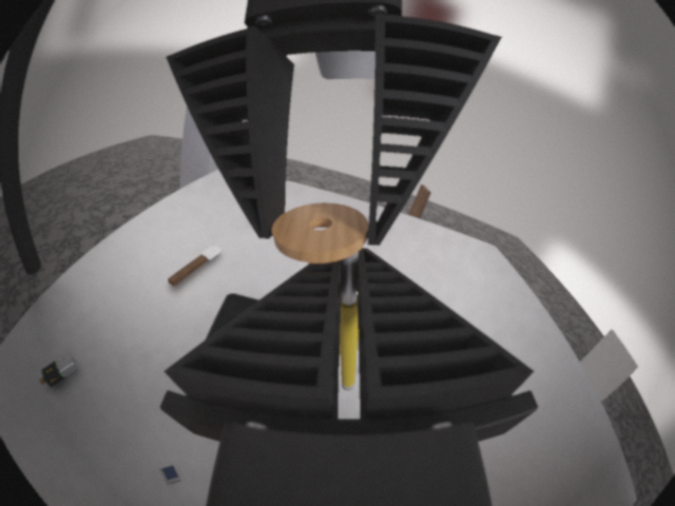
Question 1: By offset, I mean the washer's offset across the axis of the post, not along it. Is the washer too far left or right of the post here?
left

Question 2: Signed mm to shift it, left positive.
-10 mm

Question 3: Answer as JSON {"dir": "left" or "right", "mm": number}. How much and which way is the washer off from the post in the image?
{"dir": "left", "mm": 10}
